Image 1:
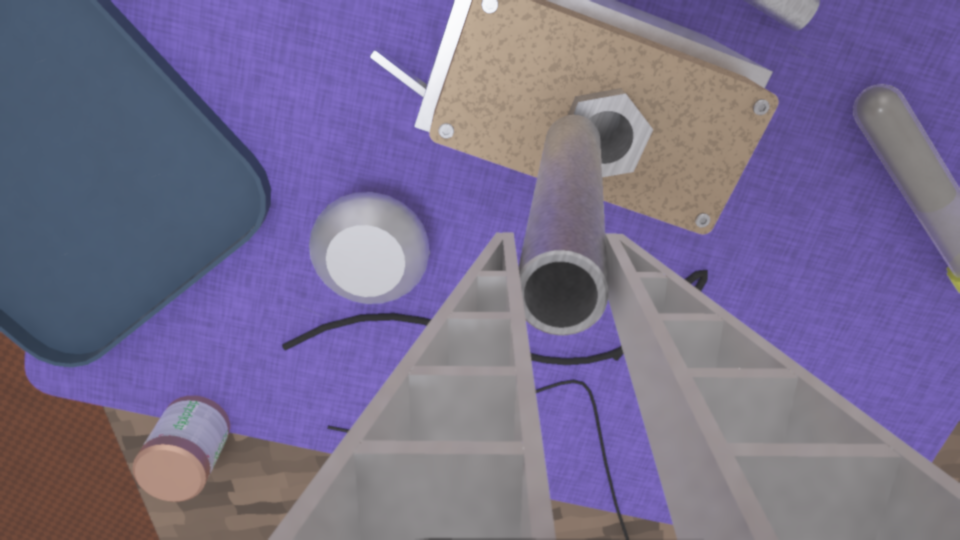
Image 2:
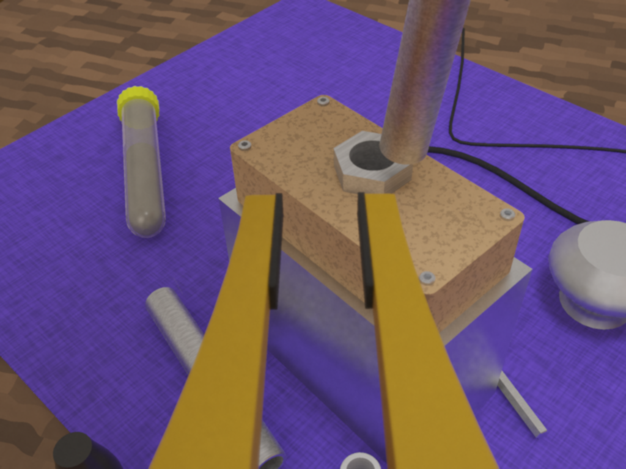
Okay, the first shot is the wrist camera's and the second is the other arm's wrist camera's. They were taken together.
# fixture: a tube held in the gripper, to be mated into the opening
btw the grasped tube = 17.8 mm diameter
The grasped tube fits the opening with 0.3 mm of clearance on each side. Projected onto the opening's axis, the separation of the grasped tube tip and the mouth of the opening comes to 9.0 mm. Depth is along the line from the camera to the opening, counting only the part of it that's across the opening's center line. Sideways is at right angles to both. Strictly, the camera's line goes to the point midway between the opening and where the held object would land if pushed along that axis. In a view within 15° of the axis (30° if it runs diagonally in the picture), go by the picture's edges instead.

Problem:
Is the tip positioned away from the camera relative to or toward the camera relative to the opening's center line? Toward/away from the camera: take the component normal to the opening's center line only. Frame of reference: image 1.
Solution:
toward

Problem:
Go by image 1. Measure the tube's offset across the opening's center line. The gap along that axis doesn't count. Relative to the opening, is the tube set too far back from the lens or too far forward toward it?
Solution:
Too far forward toward the lens, 6.9 mm.

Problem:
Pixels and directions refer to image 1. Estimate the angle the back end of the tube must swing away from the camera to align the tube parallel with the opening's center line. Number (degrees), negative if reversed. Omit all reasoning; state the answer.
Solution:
4.8

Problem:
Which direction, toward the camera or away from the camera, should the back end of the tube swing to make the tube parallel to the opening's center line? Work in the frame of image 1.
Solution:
away
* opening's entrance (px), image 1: (606, 137)
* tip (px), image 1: (572, 141)
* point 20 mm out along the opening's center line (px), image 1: (616, 154)
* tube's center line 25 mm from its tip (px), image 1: (571, 162)
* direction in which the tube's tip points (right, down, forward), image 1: [0.13, -0.40, 0.91]
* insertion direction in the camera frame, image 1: [0.00, -0.43, 0.90]
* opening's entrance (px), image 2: (372, 155)
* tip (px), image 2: (403, 147)
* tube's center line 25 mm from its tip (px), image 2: (416, 94)
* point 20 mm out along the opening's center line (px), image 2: (374, 112)
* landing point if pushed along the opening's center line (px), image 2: (401, 166)
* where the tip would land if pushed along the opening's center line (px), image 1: (569, 134)

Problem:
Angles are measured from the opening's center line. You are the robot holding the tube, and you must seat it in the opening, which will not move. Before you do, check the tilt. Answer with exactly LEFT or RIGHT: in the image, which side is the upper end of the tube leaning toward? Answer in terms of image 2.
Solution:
RIGHT

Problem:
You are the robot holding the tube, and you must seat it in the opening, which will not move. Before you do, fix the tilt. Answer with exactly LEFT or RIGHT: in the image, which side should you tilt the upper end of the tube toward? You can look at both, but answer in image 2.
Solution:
LEFT
